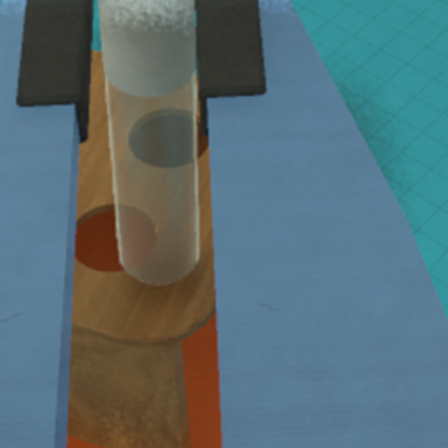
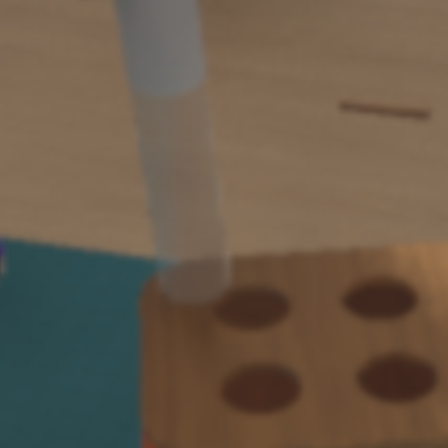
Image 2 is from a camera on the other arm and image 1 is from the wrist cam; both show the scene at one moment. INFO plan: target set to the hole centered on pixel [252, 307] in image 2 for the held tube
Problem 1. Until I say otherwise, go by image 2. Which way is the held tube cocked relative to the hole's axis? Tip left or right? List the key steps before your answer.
Tip at [196, 285]
30 mm back along its center line: [173, 128]
If it were straight, that would be at [180, 127]
The difference has a component of 6.8 px left
At about 6.48 px/mm, that's 6.8 / 6.48 = 1.0 mm
Its top leans asin(1.0 / 30) = 2° that way, so its tip points right
Answer: right
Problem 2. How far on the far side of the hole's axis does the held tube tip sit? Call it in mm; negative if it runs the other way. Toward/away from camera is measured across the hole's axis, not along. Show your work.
Image 2: tip at [196, 285], hole at [252, 307]
Image 1: tip at [159, 255], hole at [113, 237]
Let g be the gap along the axis, d the offset away from image 2's camera, and s the offset to the right in image 2
s ≈ -9.1 mm
In image 2 it looks 4.2 mm out along the axis: 0.81 g + 0.59 d + 0.01 s = 4.2
In image 1 it looks -3.5 mm out along the axis: 0.65 g - 0.66 d + 0.39 s = -3.5
Solving: g = 3.1 mm, d = 3.0 mm
Answer: 3.0
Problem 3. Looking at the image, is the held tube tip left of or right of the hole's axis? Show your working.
Tip at [196, 285], hole at [252, 307]
Gap along the axis ≈ 3.1 mm
Pushed straight in, it lands at [197, 300]
Its miss has a component of 54.0 px left
Scale that way ≈ 5.92 px/mm
Offset = 54.0 / 5.92 = 9.1 mm
Answer: left
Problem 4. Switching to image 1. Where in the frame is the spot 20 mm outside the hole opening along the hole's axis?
[101, 145]
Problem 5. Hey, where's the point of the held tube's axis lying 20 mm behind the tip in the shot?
[154, 162]
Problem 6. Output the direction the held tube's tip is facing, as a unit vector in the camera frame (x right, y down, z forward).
[0.05, 0.76, 0.65]
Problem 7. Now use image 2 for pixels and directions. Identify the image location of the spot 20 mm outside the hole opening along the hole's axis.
[245, 206]
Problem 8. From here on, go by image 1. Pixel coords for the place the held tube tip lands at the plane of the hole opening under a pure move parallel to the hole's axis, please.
[160, 269]
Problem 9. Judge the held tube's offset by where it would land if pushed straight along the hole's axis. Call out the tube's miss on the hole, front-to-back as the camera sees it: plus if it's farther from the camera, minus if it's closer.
-7.1 mm
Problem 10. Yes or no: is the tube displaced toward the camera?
Yes
